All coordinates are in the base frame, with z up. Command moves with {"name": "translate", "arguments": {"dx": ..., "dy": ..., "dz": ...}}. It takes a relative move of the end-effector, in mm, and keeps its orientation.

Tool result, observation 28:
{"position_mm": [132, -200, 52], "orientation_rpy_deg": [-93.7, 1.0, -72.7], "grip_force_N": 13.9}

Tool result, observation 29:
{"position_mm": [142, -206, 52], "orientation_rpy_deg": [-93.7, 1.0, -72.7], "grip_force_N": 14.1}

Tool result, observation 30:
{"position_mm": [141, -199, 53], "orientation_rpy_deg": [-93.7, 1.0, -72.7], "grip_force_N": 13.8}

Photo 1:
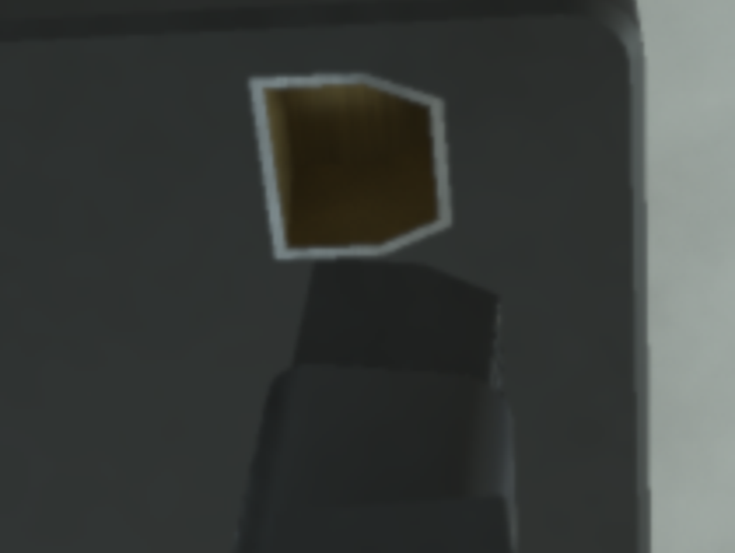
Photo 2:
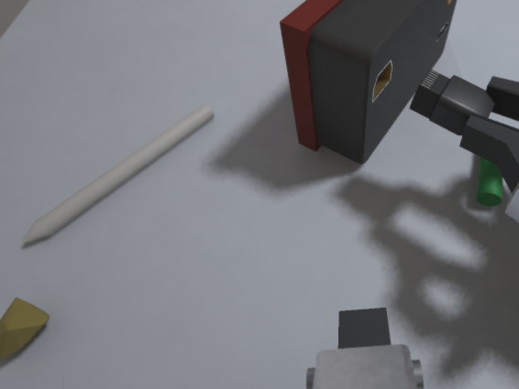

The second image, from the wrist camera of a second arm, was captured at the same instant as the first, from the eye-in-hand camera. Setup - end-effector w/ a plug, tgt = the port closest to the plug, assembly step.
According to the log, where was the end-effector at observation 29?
[142, -206, 52]
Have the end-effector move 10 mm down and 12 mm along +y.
{"name": "translate", "arguments": {"dx": 0, "dy": 12, "dz": -10}}
